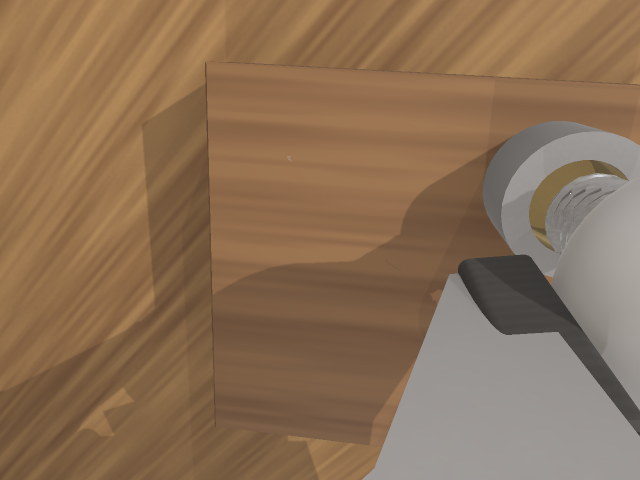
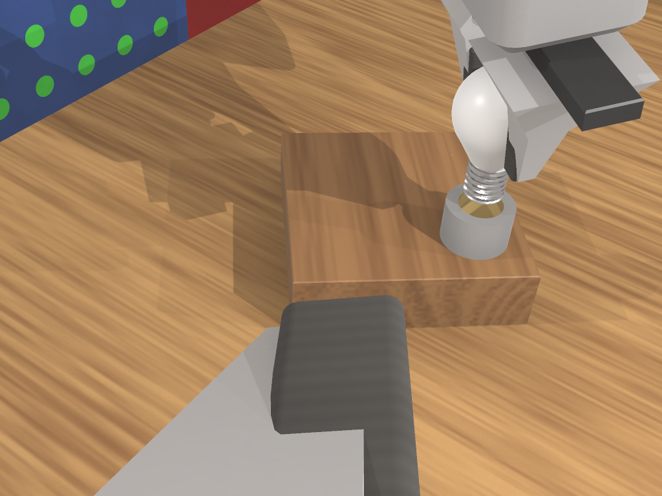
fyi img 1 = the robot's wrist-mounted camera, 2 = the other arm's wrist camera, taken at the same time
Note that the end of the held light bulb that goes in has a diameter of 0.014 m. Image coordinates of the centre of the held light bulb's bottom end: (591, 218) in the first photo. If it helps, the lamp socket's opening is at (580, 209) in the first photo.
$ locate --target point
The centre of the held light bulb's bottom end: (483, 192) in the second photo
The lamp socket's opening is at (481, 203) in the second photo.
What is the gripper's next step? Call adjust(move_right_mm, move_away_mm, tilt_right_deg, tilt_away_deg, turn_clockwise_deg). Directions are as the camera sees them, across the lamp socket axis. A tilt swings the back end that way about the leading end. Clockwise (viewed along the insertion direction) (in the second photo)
adjust(0.1, -0.1, 0, 0, 0)
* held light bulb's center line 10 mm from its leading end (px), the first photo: (623, 240)
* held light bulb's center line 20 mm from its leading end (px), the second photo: (493, 143)
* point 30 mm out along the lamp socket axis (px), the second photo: (497, 129)
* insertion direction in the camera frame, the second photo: [-0.05, 0.74, 0.67]
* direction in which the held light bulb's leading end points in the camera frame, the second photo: [-0.05, 0.74, 0.67]
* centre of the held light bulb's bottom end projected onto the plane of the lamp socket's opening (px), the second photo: (480, 203)
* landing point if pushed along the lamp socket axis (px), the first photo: (580, 209)
